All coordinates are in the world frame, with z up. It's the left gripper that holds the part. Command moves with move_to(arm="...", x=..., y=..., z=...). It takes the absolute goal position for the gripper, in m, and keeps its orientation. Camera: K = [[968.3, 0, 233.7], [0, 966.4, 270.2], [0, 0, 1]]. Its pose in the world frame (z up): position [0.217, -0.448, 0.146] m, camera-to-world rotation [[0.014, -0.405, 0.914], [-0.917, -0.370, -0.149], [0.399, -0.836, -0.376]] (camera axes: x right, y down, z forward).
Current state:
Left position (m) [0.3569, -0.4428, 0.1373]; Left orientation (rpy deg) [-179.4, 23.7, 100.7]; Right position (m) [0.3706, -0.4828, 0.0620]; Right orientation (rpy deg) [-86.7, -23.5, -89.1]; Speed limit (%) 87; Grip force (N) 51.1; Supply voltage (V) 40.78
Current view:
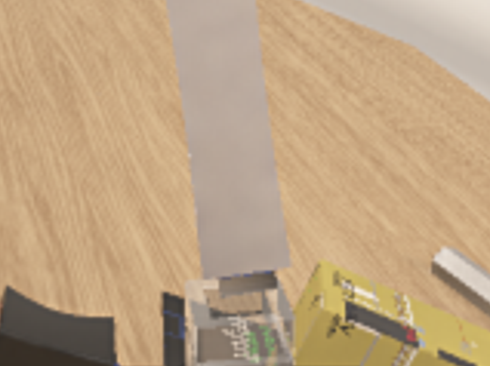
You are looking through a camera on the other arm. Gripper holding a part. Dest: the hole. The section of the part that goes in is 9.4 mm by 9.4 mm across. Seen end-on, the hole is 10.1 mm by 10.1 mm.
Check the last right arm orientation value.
[-86.7, -23.5, -89.1]

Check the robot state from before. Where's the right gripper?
[0.3706, -0.4828, 0.0620]

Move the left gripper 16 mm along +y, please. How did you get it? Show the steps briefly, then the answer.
Now at [0.3569, -0.4428, 0.1373]
Move by [0.0000, 0.0160, 0.0000]
x: 0.3569 + 0.0000 = 0.3569
y: -0.4428 + 0.0160 = -0.4268
z: 0.1373 + 0.0000 = 0.1373
Answer: move_to(arm="left", x=0.3569, y=-0.4268, z=0.1373)
